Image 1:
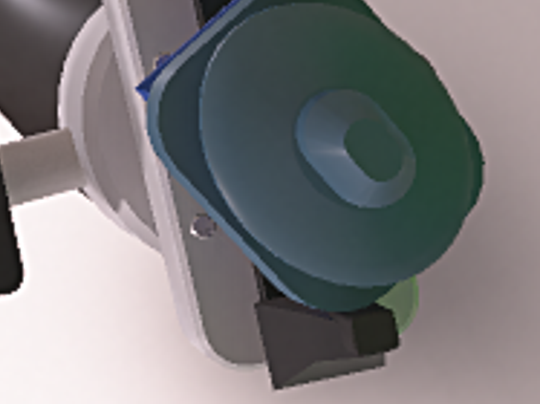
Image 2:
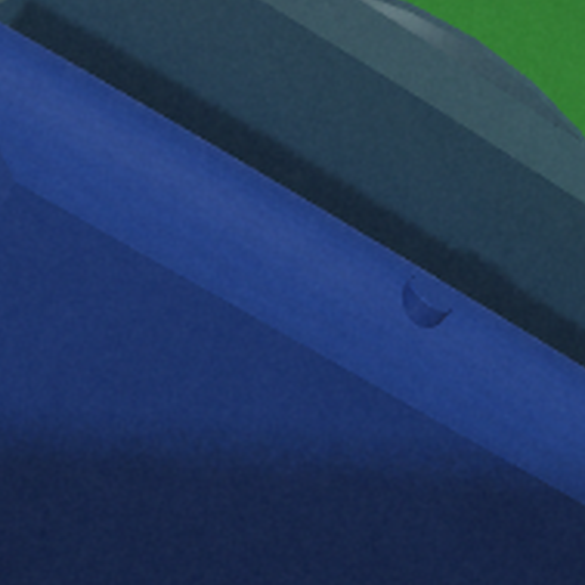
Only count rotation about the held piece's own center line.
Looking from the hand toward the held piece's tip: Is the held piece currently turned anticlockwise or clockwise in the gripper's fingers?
clockwise
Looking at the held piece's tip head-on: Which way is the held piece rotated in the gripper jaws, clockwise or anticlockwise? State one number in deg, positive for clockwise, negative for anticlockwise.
-30
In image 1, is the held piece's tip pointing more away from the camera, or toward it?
toward
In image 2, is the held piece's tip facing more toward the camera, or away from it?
away
